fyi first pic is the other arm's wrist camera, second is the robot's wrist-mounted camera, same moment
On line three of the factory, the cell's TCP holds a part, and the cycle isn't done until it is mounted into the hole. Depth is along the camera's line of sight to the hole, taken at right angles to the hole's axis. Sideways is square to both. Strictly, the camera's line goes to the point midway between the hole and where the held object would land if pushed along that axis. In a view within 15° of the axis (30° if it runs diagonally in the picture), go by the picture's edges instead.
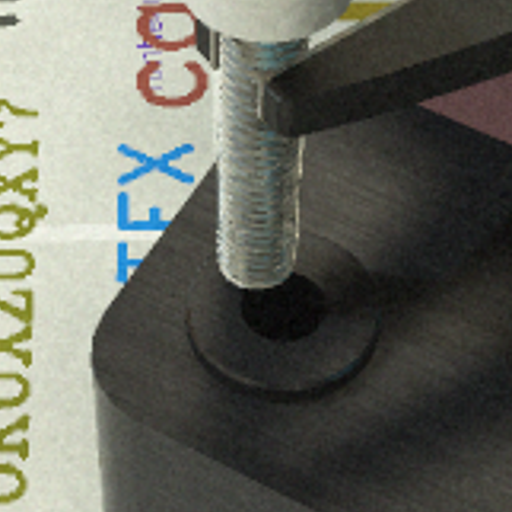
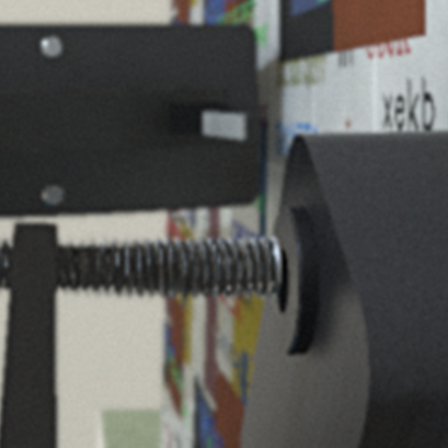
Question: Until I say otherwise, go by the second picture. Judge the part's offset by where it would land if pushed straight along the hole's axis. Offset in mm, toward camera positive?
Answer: 4.7 mm

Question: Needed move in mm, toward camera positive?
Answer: -4.7 mm
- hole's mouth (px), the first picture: (283, 305)
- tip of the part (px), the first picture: (256, 259)
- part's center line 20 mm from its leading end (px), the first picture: (261, 128)
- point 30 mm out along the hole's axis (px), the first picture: (295, 105)
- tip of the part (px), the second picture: (275, 266)
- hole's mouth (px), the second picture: (282, 281)
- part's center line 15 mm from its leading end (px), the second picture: (154, 268)
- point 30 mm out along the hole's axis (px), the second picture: (46, 281)
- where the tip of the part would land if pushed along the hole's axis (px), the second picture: (290, 266)
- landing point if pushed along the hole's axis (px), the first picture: (256, 270)

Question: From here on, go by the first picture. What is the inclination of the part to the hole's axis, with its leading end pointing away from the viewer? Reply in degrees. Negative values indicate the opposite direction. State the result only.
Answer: 0
